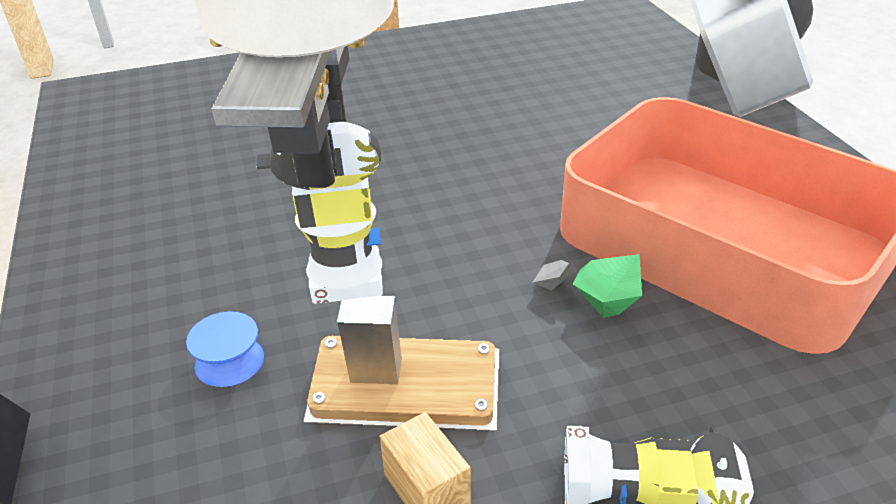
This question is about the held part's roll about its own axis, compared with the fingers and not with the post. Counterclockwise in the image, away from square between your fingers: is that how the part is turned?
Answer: Yes

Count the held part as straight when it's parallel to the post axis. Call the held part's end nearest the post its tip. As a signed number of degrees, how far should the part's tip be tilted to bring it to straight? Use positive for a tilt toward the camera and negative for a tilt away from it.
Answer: -2°

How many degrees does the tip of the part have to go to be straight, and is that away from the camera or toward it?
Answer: 2°, away from the camera

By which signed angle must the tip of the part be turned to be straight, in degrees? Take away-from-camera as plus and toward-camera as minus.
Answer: +2°

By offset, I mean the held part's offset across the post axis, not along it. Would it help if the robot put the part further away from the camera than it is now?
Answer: Yes

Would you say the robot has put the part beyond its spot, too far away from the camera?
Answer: No

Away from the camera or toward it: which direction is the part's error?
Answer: Toward the camera.

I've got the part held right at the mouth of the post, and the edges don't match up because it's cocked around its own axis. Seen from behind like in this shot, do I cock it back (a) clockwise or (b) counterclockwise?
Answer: a

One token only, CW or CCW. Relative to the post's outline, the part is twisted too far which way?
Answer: CCW

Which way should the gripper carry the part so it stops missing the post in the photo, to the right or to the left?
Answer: It should carry it to the right.
